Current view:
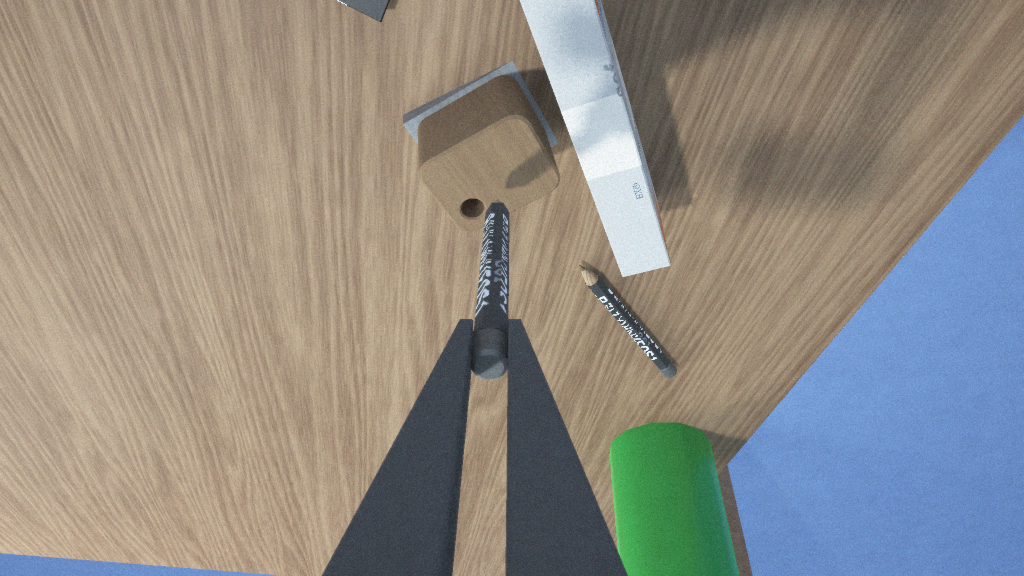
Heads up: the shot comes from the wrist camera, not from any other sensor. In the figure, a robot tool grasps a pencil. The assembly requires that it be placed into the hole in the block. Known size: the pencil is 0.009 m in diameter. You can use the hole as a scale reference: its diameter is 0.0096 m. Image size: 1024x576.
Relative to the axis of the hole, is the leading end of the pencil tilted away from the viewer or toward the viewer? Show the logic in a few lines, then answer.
If it were straight, the pencil would be seen about 35° from end-on
It's seen about 20° from end-on
Its back end leans 35 - 20 = 15° toward the viewer, so its leading end points away from the viewer
=> away
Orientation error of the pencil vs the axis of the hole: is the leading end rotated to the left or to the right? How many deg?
5° right
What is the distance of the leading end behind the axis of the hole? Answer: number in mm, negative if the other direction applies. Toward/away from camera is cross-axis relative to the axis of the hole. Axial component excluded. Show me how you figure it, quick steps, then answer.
Leading end at (498, 200), hole at (472, 209)
Gap along the axis ≈ 7.6 mm
Pushed straight in, it lands at (496, 189)
Its miss has a component of 15.4 px toward the viewer
Scale that way ≈ 2.05 px/mm
Offset = 15.4 / 2.05 = 7.5 mm
=> -7.5
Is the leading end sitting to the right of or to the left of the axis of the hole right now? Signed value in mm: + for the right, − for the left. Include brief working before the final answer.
Leading end at (498, 200), hole at (472, 209)
Gap along the axis ≈ 7.6 mm
Pushed straight in, it lands at (496, 189)
Its miss has a component of 26.1 px to the right
Scale that way ≈ 2.46 px/mm
Offset = 26.1 / 2.46 = 10.6 mm
=> 10.6
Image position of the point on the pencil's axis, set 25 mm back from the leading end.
(496, 224)
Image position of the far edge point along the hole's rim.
(474, 218)
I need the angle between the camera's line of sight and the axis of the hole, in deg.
35
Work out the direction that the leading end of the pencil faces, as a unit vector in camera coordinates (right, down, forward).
[0.00, -0.47, 0.88]
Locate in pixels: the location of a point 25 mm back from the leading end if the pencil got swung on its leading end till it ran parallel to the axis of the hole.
(505, 239)
